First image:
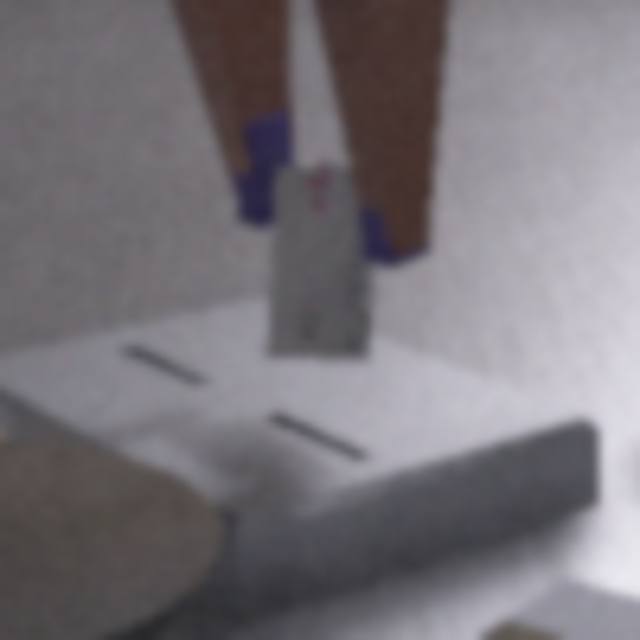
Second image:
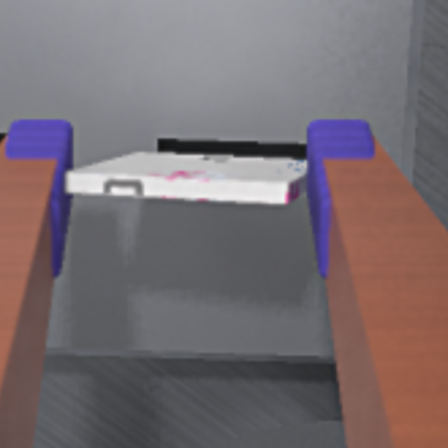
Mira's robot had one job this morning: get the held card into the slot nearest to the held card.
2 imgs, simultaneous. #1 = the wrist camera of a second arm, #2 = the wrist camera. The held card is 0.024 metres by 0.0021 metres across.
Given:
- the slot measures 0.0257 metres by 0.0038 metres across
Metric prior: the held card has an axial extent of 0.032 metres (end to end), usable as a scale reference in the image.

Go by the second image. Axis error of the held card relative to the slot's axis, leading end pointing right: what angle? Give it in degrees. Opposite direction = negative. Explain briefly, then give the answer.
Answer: Leading end at (230, 164)
30 mm back along its center line: (177, 186)
If it were straight, that would be at (238, 263)
The difference has a component of 52.5 px left
At about 9.45 px/mm, that's 52.5 / 9.45 = 5.6 mm
Its tail end leans asin(5.6 / 30) = 11° that way, so its leading end points right
=> 11
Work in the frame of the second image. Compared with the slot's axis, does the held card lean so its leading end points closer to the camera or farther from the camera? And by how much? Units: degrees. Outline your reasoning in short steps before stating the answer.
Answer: Leading end at (230, 164)
30 mm back along its center line: (177, 186)
If it were straight, that would be at (238, 263)
The difference has a component of 75.5 px closer to the camera
At about 8.89 px/mm, that's 75.5 / 8.89 = 8.5 mm
Its tail end leans asin(8.5 / 30) = 16° that way, so its leading end points farther from the camera
=> Farther, 16°
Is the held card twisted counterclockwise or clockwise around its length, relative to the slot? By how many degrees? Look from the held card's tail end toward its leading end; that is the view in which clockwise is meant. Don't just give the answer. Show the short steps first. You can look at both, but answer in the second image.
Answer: Across its leading end, its midline runs from (230, 173) to (230, 156)
Matched to the slot, that would run from (230, 173) to (231, 156)
So it's rolled about 2° counterclockwise
=> Counterclockwise, 2°
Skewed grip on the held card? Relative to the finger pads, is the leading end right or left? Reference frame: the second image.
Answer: Right
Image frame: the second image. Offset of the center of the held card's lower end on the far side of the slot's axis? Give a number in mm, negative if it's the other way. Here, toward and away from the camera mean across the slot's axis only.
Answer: -3.1
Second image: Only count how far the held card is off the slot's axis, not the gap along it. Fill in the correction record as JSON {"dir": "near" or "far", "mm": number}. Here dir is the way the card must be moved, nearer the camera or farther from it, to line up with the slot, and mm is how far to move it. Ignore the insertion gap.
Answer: {"dir": "far", "mm": 3.1}
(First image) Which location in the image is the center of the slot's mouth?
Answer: (317, 436)
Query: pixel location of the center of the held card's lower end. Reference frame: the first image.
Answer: (316, 359)
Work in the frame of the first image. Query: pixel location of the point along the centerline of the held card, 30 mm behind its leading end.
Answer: (327, 175)
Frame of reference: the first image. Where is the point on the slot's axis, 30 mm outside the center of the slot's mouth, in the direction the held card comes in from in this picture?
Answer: (313, 256)
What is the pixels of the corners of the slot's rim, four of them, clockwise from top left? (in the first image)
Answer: (261, 417), (280, 412), (376, 456), (356, 461)
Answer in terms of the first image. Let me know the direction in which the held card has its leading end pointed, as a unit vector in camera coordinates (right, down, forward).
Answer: [-0.06, 0.99, -0.09]
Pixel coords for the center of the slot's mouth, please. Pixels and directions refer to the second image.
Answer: (253, 155)
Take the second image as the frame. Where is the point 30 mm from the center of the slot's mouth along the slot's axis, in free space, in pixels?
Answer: (264, 245)
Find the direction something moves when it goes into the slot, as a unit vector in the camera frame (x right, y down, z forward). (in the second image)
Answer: [0.00, -0.21, 0.98]
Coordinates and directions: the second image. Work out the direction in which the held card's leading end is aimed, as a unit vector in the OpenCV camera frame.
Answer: [0.21, 0.06, 0.97]
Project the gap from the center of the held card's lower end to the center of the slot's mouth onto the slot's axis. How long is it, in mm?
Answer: 11.4 mm
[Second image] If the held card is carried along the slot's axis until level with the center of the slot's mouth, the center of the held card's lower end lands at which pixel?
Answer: (228, 135)
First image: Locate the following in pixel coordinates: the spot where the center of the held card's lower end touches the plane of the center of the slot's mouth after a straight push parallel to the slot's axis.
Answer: (317, 426)
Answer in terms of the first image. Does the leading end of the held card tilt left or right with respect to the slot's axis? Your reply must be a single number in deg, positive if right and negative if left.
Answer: -4
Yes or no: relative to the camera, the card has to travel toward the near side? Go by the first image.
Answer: Yes
